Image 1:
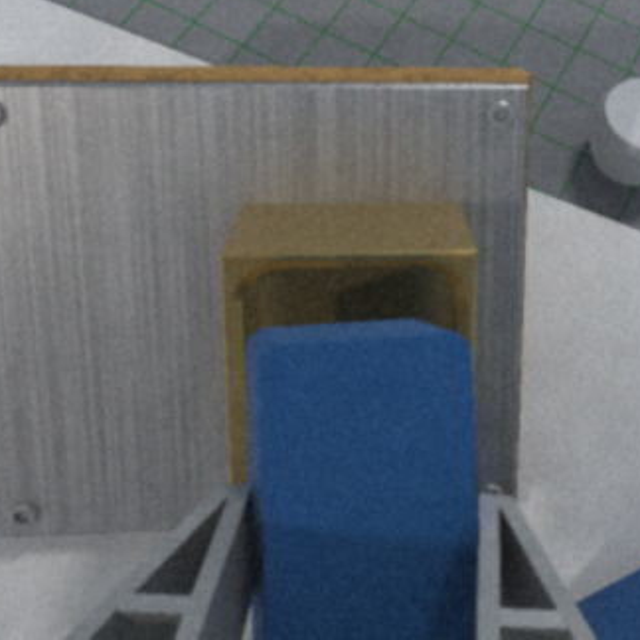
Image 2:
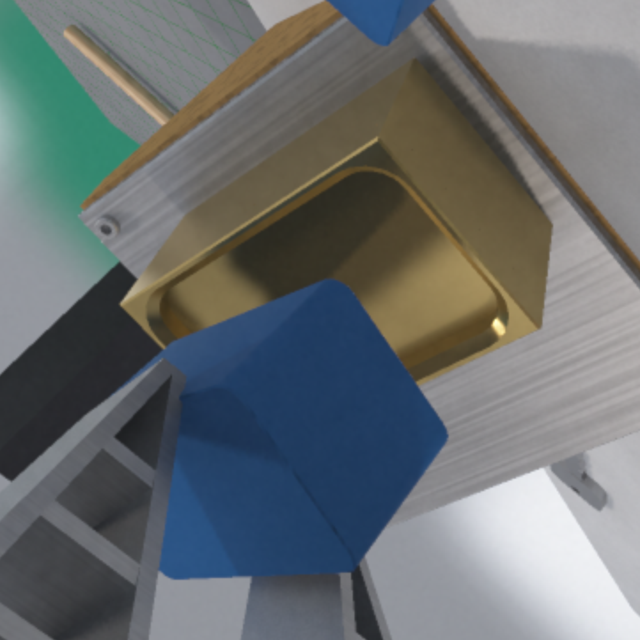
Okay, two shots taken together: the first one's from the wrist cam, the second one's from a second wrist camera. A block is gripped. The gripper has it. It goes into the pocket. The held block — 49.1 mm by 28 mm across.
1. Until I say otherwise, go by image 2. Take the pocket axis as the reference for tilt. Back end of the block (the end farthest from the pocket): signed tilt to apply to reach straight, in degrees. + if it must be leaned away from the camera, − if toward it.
-10°

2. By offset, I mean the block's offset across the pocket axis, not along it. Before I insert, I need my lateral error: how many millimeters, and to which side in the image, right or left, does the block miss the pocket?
1.3 mm, right

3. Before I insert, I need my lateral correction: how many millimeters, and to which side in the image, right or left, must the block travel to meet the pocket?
1.3 mm, left

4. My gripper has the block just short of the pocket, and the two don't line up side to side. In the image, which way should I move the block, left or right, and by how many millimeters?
Left, 1.3 mm

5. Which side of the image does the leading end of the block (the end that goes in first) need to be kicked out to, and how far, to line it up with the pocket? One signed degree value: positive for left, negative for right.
17°

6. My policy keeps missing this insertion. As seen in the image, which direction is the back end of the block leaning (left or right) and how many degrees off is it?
Left, 17 degrees
